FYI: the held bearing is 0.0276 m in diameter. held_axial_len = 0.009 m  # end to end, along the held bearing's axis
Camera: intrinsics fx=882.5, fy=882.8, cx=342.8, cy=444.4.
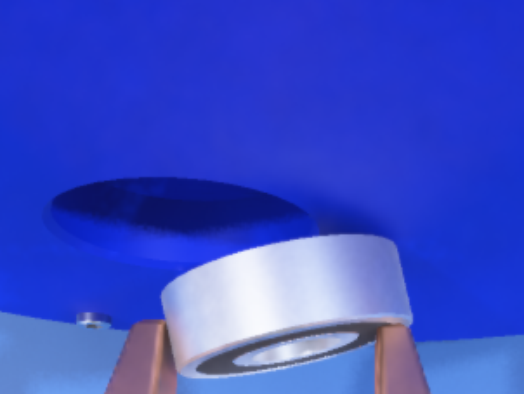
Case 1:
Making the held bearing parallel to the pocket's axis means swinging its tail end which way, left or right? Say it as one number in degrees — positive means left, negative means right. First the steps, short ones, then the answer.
Leading end at (280, 276)
10 mm back along its center line: (298, 360)
If it were straight, that would be at (279, 361)
The difference has a component of 19.4 px right
At about 8.71 px/mm, that's 19.4 / 8.71 = 2.2 mm
Its tail end leans asin(2.2 / 10) = 13° that way, so its leading end points left
So: +13

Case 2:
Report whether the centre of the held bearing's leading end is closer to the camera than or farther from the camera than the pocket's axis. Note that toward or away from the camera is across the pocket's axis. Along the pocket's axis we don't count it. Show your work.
Leading end at (280, 276), pocket at (184, 231)
Gap along the axis ≈ 3.2 mm
Pushed straight in, it lands at (280, 249)
Its miss has a component of 13.8 px farther from the camera
Scale that way ≈ 2.92 px/mm
Offset = 13.8 / 2.92 = 4.7 mm
So: farther

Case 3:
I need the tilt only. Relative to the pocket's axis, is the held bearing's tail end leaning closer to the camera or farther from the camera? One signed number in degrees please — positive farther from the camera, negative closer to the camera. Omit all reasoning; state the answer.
+2

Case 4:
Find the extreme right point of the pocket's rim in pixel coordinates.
(311, 236)

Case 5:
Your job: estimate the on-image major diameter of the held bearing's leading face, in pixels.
241 px

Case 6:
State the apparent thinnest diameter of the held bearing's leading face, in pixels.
58 px

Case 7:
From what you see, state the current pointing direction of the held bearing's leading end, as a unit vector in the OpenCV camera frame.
[-0.22, -0.98, 0.04]
